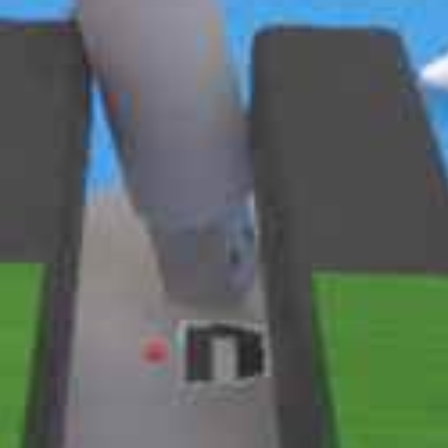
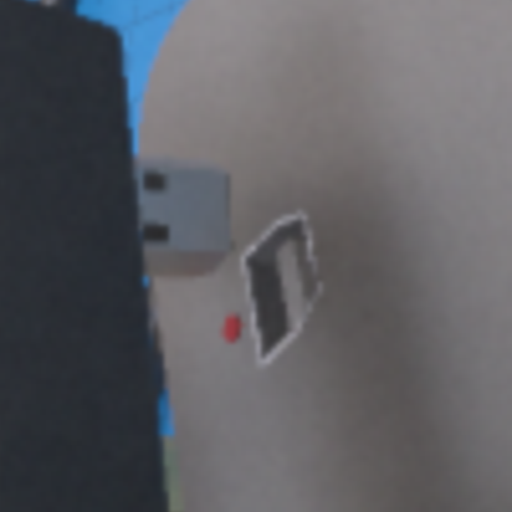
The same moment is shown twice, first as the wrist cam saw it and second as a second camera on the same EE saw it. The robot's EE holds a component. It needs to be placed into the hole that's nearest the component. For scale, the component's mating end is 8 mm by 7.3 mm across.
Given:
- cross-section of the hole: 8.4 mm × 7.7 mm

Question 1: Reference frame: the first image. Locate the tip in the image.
(218, 283)

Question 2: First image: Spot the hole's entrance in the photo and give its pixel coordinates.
(224, 353)

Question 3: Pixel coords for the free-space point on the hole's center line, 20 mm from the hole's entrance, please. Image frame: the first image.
(218, 179)

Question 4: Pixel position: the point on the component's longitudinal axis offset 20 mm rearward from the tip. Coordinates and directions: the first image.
(178, 122)

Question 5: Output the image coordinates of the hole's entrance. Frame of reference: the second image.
(281, 281)

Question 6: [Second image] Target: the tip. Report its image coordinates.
(211, 217)

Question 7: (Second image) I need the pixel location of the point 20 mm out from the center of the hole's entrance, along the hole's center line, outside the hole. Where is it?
(25, 224)

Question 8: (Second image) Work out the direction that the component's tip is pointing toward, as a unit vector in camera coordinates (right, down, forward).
[0.97, 0.09, 0.24]

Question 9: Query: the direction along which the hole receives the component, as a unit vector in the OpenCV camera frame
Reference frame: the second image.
[0.92, 0.25, 0.30]

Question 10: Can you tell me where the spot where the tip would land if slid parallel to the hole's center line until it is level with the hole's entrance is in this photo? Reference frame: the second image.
(270, 230)

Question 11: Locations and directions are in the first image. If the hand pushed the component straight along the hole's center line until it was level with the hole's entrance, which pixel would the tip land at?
(220, 323)

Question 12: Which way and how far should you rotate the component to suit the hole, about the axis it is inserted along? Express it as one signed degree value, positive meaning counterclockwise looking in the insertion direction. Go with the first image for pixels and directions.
+26°

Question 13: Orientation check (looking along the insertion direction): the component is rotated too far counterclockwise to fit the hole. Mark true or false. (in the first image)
False

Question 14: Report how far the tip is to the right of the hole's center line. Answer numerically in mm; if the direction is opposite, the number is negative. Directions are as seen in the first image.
-0.3

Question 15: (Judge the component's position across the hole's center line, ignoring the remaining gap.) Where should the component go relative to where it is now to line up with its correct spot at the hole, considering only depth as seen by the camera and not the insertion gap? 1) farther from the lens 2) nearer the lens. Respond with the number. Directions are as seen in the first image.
2

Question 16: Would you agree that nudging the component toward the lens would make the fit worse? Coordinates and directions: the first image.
No

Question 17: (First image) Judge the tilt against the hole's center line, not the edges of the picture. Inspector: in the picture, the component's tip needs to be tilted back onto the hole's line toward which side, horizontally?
Left
